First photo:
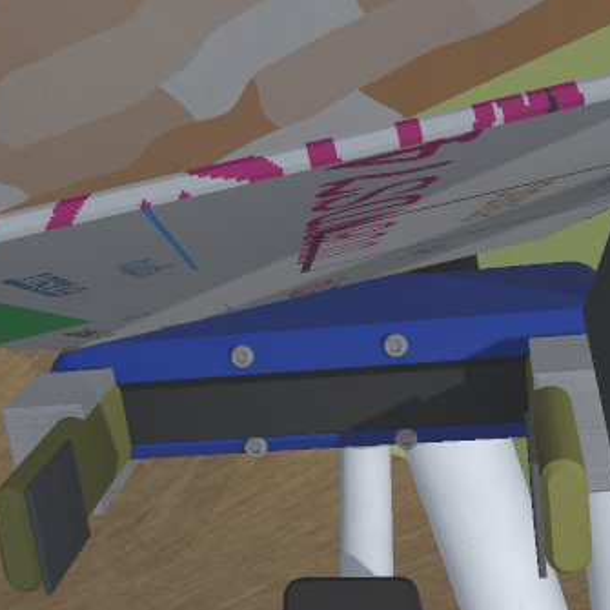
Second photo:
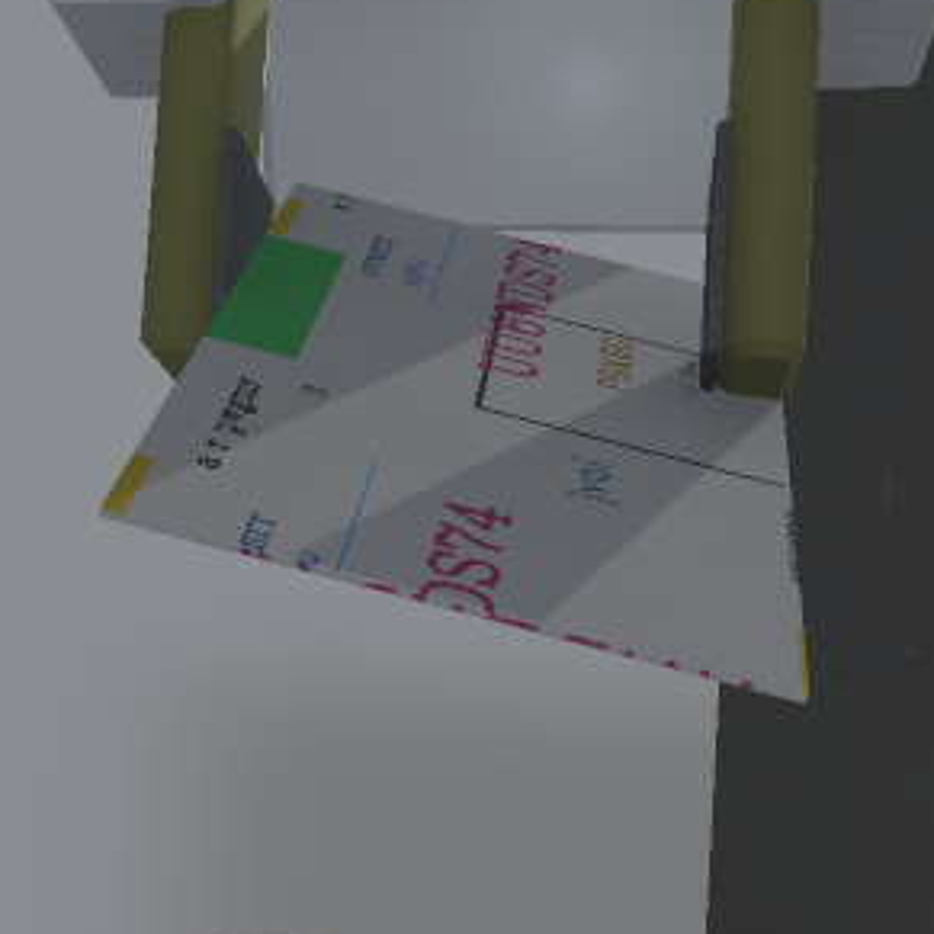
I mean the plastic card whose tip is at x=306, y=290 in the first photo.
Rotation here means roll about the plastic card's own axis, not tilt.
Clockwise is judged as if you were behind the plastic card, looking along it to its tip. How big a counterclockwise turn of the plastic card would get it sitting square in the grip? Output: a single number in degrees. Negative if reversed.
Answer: -14
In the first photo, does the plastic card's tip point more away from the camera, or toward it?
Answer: away
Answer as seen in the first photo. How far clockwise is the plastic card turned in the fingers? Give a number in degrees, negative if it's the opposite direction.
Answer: -14
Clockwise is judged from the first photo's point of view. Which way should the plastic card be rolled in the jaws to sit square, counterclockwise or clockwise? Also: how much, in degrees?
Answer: 14° clockwise
